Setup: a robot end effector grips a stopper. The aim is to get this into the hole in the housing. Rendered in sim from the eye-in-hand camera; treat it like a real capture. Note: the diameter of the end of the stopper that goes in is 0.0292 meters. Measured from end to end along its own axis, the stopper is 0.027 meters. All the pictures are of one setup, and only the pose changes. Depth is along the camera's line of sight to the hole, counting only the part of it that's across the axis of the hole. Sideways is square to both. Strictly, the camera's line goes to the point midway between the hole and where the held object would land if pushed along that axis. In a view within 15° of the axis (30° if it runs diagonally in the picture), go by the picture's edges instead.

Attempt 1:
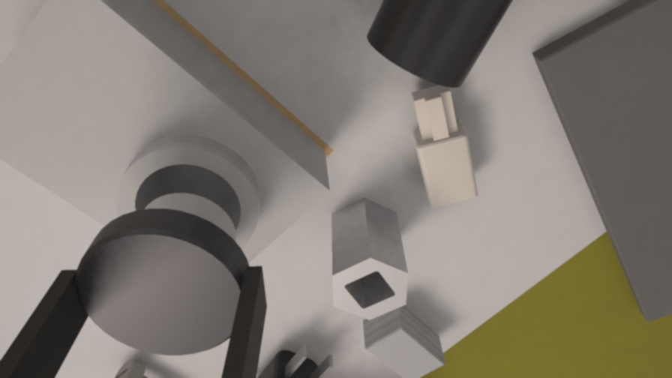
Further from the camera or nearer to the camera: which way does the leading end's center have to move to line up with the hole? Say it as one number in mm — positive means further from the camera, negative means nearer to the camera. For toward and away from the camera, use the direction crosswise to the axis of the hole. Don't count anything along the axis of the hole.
-3.6

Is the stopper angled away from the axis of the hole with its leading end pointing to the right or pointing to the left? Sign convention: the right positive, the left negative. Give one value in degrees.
+3

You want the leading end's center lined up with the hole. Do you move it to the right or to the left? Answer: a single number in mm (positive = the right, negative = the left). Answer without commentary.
-1.7
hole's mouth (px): [188, 210]
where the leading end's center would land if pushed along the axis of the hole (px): [191, 221]
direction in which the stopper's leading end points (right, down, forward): [0.00, -0.52, 0.85]

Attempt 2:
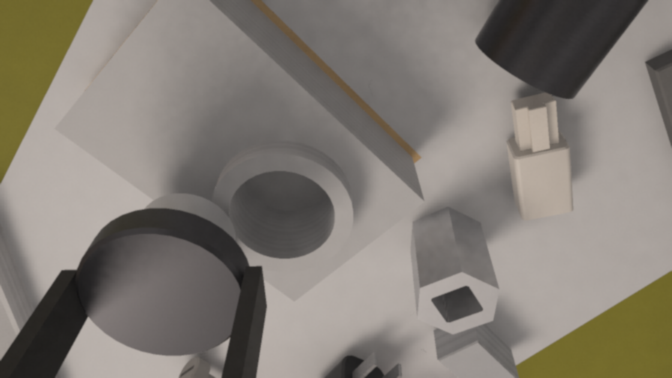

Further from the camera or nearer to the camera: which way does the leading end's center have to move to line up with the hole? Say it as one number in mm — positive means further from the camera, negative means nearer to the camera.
-12.5

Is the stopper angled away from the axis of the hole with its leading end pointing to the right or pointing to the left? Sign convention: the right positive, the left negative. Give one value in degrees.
0

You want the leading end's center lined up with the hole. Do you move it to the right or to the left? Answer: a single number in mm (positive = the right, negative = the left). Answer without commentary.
+24.3
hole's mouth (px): [282, 217]
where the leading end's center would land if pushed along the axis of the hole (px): [188, 230]
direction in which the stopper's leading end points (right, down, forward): [-0.01, -0.51, 0.86]

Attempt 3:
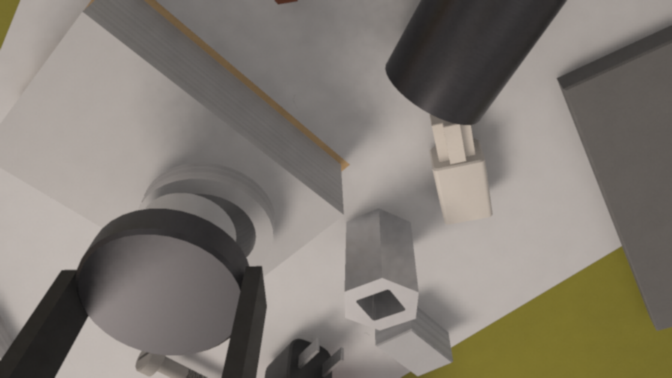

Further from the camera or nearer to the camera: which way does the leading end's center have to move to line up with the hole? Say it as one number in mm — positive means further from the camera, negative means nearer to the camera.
+3.5

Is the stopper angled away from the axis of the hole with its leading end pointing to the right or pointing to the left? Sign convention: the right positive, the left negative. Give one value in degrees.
+3

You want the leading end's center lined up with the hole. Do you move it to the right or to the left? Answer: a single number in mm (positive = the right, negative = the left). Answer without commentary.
+4.8
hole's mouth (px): [205, 234]
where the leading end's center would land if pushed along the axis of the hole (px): [191, 221]
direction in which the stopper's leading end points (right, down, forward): [0.00, -0.52, 0.85]

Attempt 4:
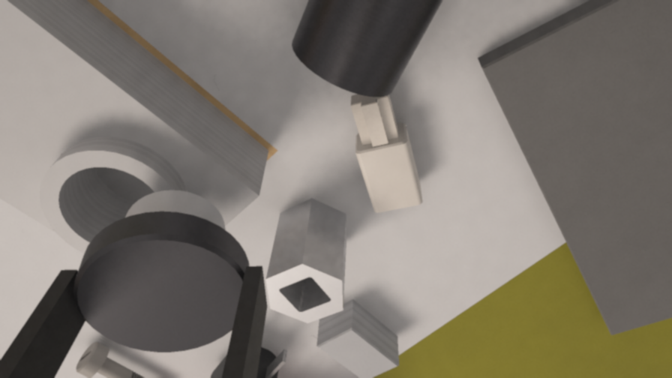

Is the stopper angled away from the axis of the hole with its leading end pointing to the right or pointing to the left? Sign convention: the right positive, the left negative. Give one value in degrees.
-8

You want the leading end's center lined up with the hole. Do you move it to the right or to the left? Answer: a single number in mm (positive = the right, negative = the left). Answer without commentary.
-17.6
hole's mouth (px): [112, 211]
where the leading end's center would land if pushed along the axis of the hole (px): [181, 216]
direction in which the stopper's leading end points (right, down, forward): [-0.14, -0.58, 0.80]

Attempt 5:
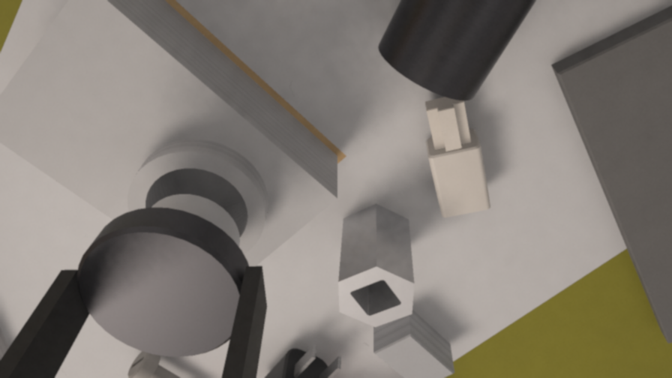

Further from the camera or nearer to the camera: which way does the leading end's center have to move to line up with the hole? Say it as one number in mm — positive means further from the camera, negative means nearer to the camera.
-1.9

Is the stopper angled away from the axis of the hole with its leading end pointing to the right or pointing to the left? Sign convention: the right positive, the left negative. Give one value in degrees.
+3

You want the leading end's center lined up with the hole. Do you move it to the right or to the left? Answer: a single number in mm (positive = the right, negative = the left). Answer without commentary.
-1.2
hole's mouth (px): [196, 212]
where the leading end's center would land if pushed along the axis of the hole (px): [198, 218]
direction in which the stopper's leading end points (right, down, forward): [0.05, -0.50, 0.87]
